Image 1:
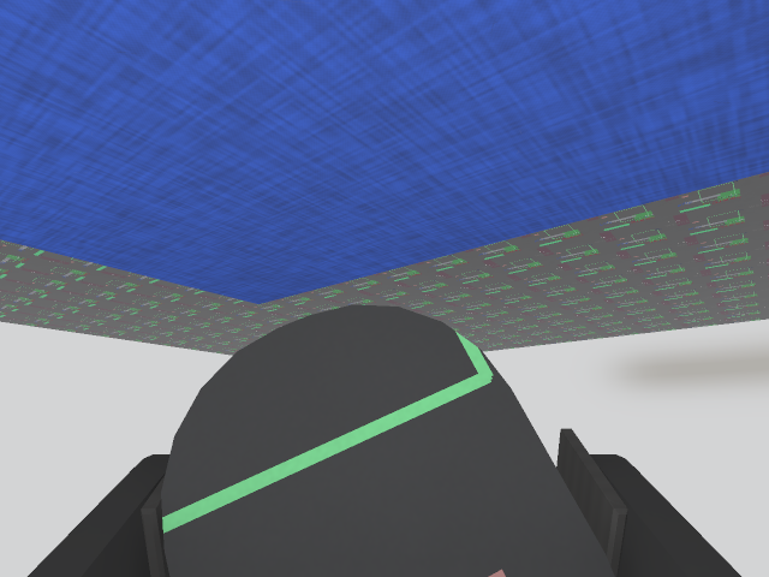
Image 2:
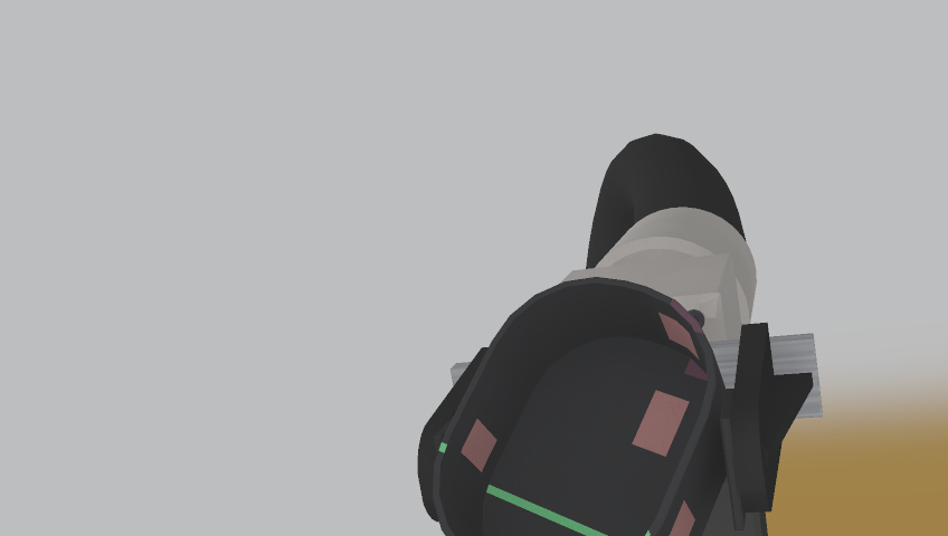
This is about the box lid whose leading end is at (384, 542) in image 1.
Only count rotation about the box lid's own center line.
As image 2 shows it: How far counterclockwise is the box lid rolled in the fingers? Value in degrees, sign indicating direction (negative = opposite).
-24.1
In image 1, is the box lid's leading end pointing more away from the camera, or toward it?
Away
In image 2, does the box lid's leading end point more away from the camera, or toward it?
Toward
